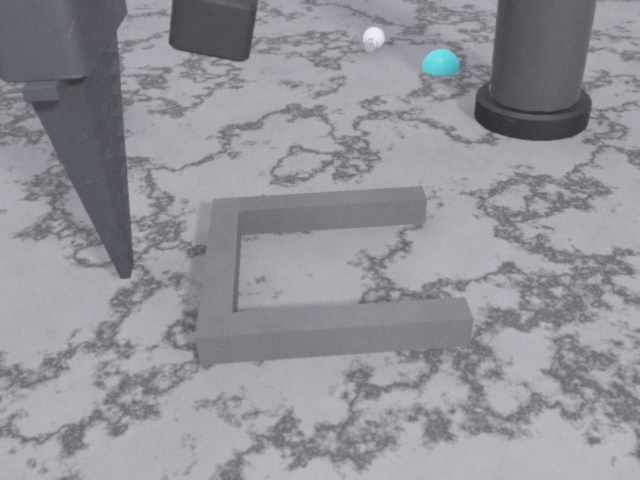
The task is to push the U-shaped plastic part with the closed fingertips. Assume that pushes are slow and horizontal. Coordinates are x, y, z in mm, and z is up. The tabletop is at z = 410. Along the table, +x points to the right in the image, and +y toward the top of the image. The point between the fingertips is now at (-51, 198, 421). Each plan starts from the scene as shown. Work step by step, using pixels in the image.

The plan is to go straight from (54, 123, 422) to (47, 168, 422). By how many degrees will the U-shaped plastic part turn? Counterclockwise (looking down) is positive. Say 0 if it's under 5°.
Center of mass: (298, 265)
Path: (315, 364) to (302, 302)
Looking along the push, its line passes 2 mm left of the center of mass.
That leaves almost no lever to turn it.
Answer: 0

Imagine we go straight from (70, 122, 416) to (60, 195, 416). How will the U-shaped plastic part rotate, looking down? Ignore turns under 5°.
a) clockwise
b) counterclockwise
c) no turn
Center of mass: (298, 265)
Path: (350, 375) to (328, 278)
Looking along the push, its line passes 15 mm right of the center of mass.
Pushing on the right turns it counterclockwise.
Answer: b

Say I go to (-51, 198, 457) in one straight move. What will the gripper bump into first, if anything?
Path of the gripper's tip: (127, 272) to (114, 217)
Height above the table: 11 mm to 47 mm
Nothing is in the way.
Answer: Nothing
